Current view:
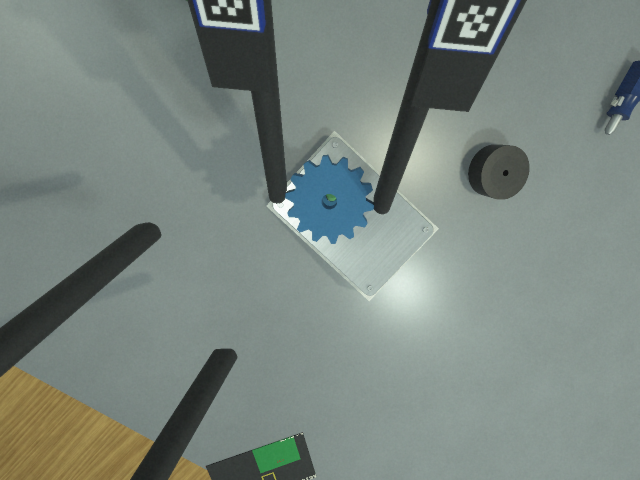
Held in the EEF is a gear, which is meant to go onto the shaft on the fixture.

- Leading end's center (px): (330, 198)
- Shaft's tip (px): (331, 192)
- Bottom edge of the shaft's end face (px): (331, 197)
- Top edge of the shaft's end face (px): (331, 187)
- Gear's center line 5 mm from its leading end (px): (329, 200)
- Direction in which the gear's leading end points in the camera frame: [0.07, -0.31, 0.95]
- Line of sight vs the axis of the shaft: 3 deg
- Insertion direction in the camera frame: [0.03, -0.07, 1.00]

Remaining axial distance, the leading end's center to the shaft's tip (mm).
Hard to tell when looking along the axis: probably 6 to 28 mm. A side view would help.
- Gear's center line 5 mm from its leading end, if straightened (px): (330, 198)
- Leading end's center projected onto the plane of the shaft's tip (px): (330, 199)

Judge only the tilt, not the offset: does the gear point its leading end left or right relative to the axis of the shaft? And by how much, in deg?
2 deg right

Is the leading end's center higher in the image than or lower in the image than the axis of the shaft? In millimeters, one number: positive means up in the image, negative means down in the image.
-4

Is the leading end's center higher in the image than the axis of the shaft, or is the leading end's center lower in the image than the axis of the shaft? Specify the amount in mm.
4 mm lower

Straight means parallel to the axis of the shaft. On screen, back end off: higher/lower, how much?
Lower, 14°

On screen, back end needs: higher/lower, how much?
Higher, 14°
